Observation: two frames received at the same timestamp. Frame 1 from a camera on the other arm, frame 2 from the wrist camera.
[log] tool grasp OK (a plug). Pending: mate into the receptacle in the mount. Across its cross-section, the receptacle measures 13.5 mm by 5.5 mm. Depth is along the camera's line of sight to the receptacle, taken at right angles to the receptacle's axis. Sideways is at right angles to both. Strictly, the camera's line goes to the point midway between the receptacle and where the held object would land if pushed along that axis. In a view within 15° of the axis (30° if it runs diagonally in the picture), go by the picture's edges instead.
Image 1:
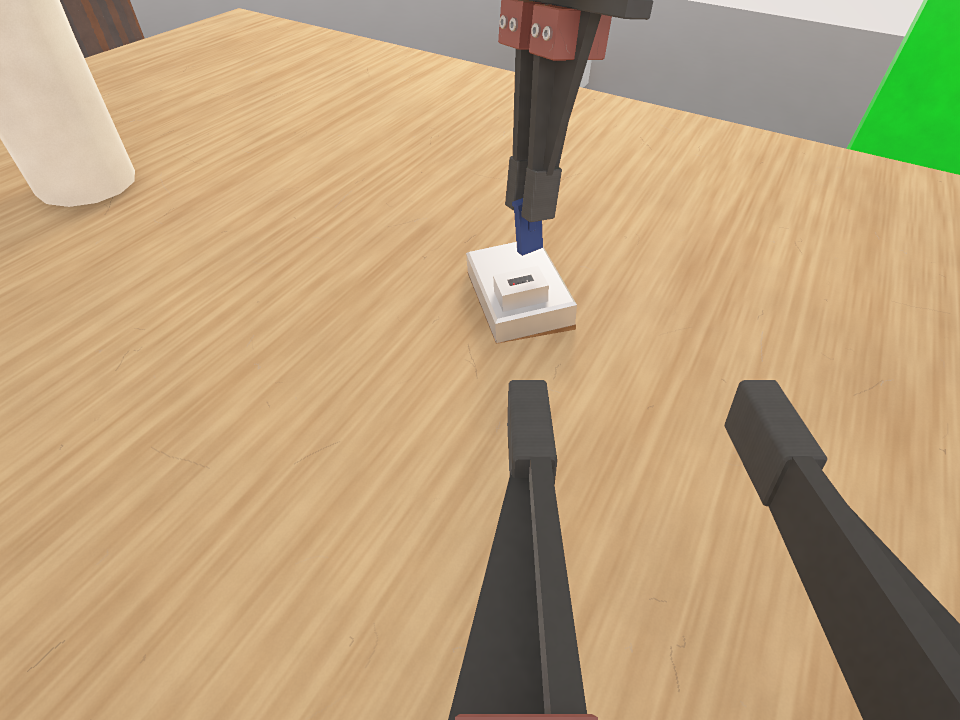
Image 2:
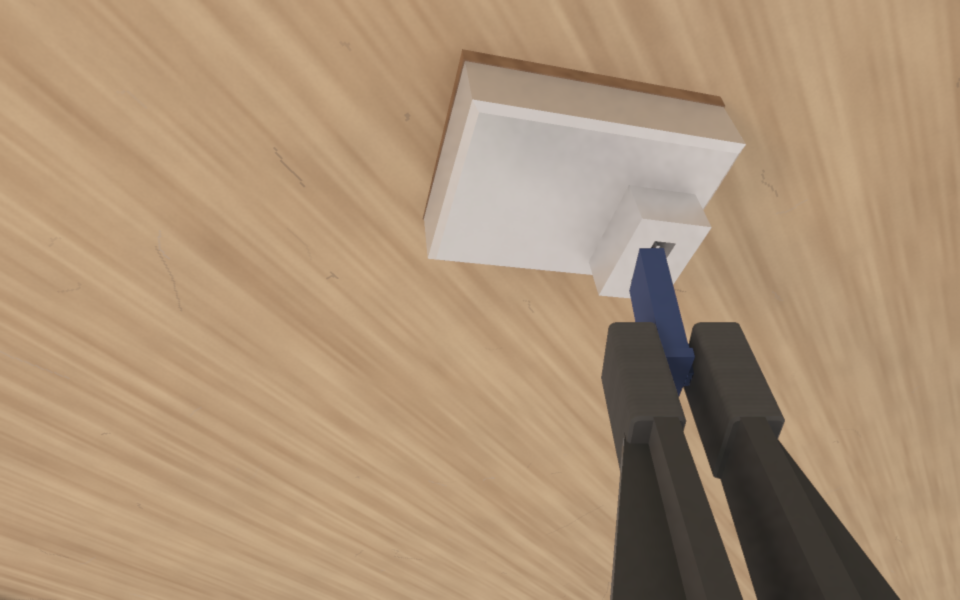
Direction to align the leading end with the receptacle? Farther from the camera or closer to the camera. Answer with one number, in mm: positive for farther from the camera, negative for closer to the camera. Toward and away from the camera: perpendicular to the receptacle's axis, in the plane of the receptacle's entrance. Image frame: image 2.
+12.0
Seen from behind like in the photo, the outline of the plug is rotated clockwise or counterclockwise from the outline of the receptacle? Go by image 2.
counterclockwise
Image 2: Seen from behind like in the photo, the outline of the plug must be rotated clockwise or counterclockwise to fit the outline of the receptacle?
clockwise
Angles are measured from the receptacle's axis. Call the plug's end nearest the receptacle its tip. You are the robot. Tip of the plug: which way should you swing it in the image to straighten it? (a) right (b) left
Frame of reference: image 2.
b
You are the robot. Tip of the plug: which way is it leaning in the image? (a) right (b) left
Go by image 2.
a
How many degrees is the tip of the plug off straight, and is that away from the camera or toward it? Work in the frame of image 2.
3.3°, away from the camera
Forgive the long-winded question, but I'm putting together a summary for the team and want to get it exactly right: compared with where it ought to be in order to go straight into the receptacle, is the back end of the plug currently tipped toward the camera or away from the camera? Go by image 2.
Toward
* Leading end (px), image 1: (530, 250)
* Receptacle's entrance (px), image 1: (520, 280)
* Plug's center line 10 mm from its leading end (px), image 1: (529, 233)
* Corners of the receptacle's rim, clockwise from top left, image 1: (506, 279), (531, 274), (534, 280), (509, 286)
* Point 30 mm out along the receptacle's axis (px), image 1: (520, 232)
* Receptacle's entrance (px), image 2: (652, 262)
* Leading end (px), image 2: (645, 268)
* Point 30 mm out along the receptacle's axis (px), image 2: (693, 367)
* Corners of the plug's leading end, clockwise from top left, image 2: (639, 246), (663, 246), (651, 289), (628, 289)
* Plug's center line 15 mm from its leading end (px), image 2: (657, 323)
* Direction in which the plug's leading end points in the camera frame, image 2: [0.00, -0.75, 0.66]
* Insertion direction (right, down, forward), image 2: [-0.11, -0.75, 0.65]
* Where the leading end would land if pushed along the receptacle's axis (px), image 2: (632, 233)
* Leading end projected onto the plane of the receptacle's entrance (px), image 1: (529, 266)
